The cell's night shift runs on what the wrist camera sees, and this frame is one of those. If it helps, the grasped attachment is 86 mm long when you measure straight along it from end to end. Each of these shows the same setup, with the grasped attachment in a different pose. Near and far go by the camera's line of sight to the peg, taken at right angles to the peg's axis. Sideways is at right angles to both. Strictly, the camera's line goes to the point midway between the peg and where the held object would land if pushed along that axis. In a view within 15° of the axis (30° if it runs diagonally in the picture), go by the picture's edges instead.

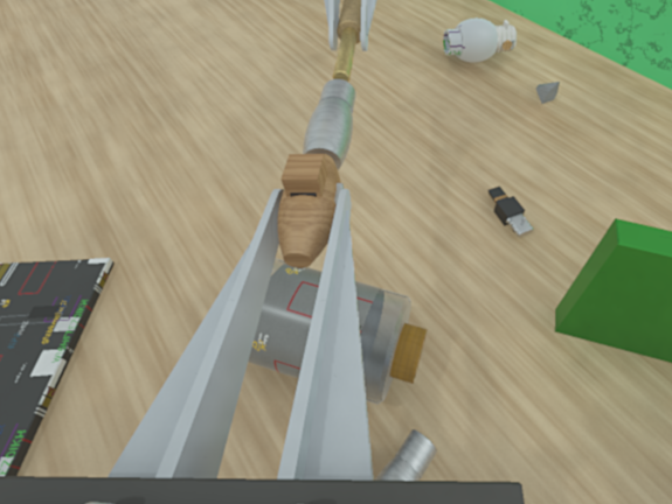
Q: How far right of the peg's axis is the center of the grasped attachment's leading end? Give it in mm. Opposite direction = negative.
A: 0.5
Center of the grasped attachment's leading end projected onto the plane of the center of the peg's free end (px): [341, 81]
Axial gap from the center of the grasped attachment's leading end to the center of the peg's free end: 8.9 mm

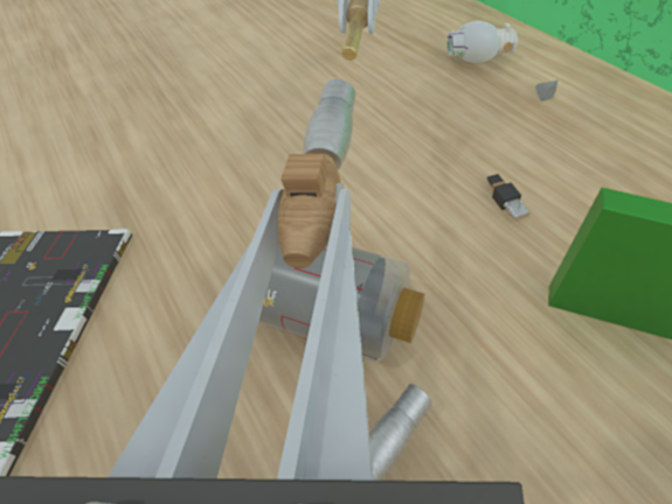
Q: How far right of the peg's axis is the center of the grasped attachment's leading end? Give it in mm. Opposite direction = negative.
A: 0.0
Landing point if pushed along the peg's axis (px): [349, 54]
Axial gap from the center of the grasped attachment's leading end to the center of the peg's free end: 33.3 mm

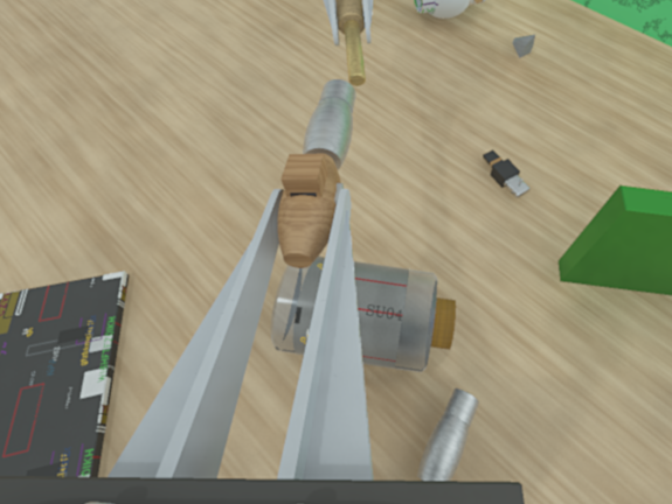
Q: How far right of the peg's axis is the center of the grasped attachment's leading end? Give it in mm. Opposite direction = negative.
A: -8.3
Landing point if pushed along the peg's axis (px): [338, 83]
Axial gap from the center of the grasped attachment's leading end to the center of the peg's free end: 6.0 mm

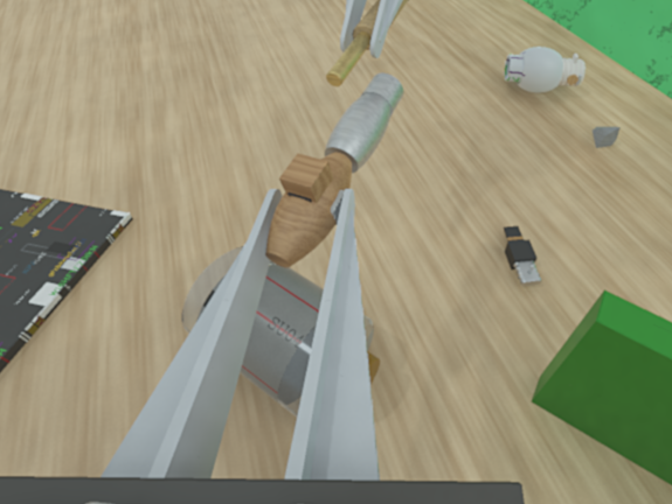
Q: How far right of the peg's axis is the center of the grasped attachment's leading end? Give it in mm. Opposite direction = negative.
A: 20.6
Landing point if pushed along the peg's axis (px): [389, 85]
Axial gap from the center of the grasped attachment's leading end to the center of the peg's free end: 1.7 mm

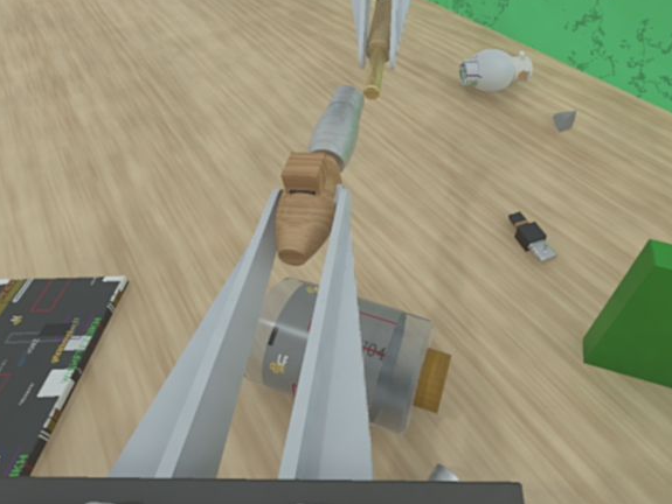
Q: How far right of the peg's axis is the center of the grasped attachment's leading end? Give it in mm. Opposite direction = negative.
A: -9.3
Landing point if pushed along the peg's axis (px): [350, 92]
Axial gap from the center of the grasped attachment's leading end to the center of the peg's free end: 5.4 mm

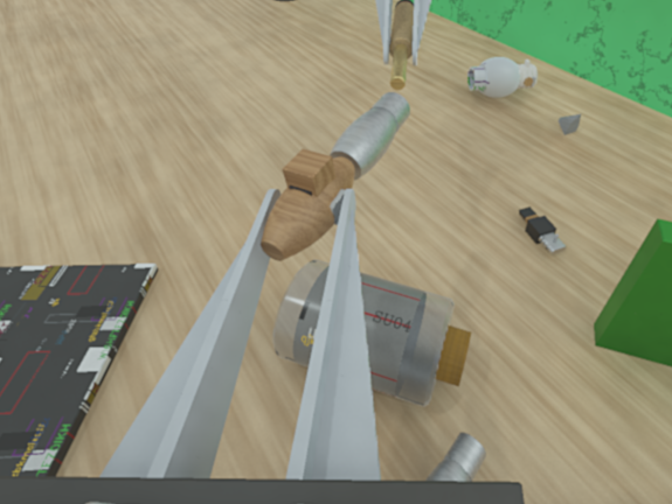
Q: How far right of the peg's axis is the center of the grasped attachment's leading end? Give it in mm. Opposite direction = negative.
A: 0.1
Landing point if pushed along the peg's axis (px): [398, 77]
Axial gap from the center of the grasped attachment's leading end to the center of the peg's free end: 26.8 mm

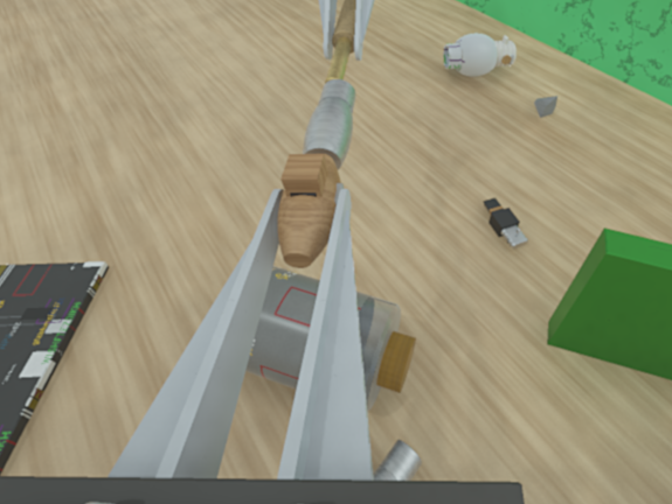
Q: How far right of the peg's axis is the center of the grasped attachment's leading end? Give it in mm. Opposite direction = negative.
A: 3.5
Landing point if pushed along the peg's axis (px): [342, 80]
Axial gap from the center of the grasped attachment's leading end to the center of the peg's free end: 9.8 mm

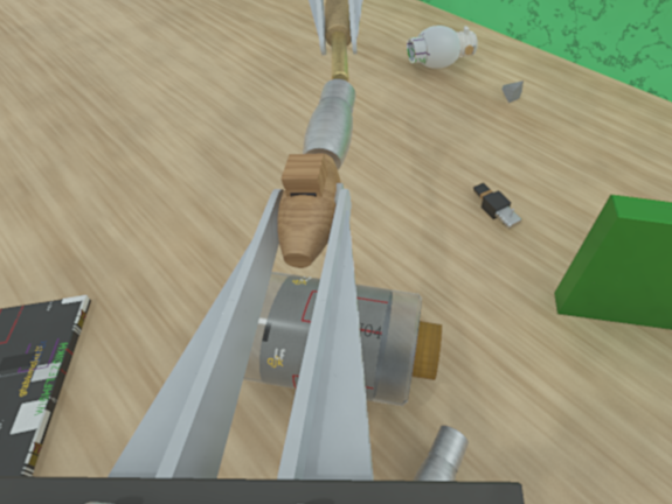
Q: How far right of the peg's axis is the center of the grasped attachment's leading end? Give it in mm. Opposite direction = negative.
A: -0.6
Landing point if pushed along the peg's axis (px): [339, 82]
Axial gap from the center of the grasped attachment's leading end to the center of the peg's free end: 8.6 mm
